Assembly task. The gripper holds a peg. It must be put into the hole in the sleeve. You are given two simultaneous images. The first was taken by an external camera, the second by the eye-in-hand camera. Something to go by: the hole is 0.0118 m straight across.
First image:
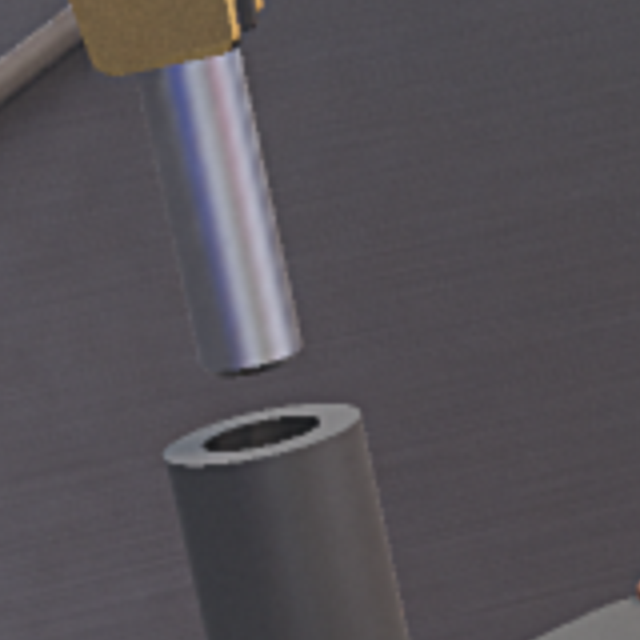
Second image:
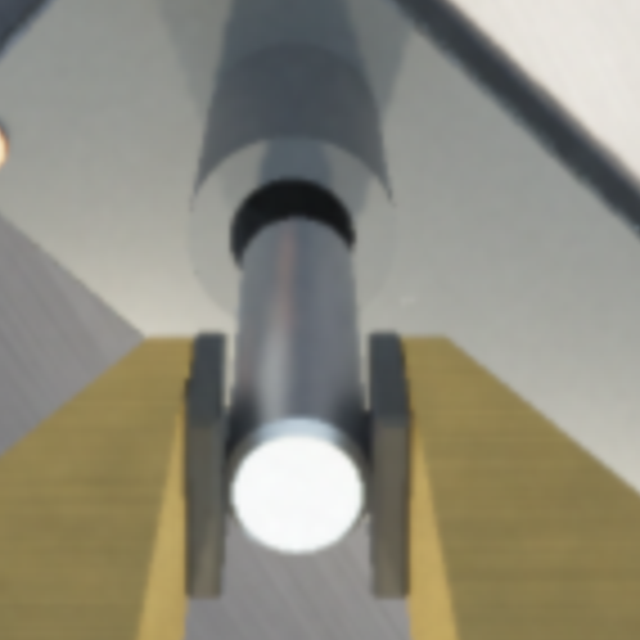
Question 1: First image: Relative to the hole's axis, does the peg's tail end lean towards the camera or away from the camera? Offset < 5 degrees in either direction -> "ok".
ok
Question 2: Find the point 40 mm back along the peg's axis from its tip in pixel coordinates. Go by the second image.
(297, 471)
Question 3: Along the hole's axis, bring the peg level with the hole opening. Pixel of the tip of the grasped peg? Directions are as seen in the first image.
(267, 431)
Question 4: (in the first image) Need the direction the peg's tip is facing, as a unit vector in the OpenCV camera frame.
[0.20, 0.94, 0.28]
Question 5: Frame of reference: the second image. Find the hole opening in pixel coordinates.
(292, 238)
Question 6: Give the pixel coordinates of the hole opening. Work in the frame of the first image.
(261, 433)
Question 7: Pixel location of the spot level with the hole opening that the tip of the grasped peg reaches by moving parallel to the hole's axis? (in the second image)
(297, 244)
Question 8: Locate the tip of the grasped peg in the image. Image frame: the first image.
(253, 365)
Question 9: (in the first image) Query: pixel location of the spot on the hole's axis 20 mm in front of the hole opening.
(217, 234)
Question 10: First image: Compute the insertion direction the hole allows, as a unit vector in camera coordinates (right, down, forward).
[0.21, 0.94, 0.27]
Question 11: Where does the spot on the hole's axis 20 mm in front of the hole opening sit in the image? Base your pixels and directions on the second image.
(291, 317)
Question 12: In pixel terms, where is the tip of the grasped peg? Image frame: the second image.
(297, 268)
